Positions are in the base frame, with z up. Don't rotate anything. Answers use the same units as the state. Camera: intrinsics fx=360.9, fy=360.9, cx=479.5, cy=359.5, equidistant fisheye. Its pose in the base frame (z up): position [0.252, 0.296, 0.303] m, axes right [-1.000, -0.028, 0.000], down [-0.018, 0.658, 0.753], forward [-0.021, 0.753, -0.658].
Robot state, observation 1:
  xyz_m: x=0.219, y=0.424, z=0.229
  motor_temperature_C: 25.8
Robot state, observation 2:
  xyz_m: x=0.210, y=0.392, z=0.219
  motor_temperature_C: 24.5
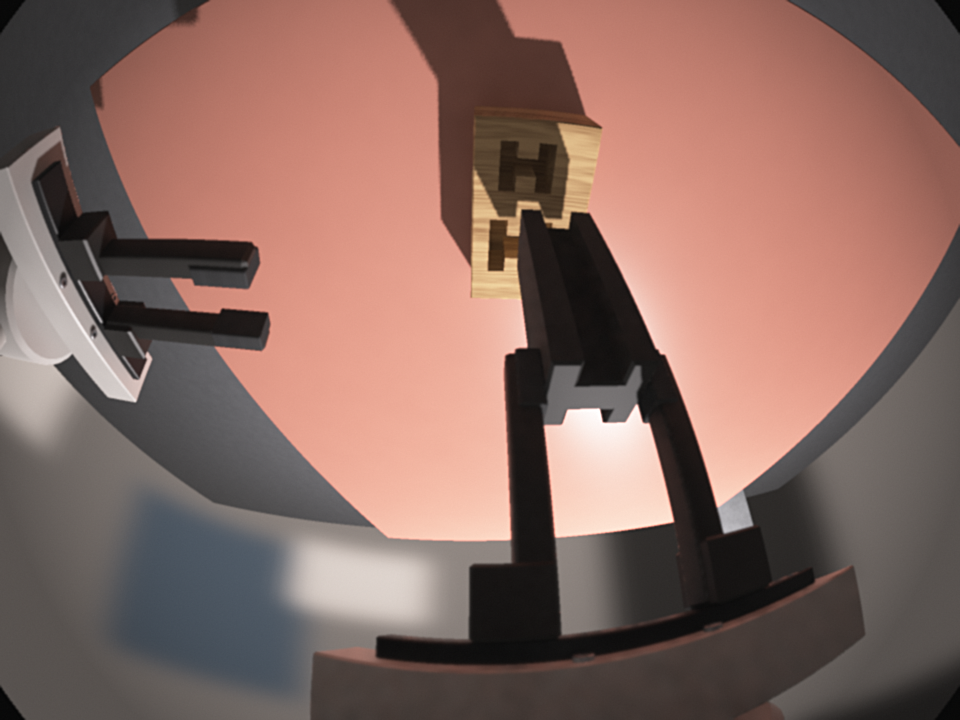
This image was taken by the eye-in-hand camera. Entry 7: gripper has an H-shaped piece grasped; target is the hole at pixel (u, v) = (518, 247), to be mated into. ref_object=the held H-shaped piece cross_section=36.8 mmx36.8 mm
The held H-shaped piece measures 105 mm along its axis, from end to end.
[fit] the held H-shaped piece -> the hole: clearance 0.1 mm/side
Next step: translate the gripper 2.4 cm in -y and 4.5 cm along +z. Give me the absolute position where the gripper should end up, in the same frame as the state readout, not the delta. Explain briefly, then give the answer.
Now at x=0.210, y=0.392, z=0.219
Move by x=0.000, y=-0.024, z=0.045
x: 0.210 + 0.000 = 0.210
y: 0.392 - 0.024 = 0.368
z: 0.219 + 0.045 = 0.264
Final answer: x=0.210, y=0.368, z=0.264
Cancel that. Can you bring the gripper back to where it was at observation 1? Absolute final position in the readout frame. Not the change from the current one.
x=0.219, y=0.424, z=0.229
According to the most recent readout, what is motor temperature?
24.5 C
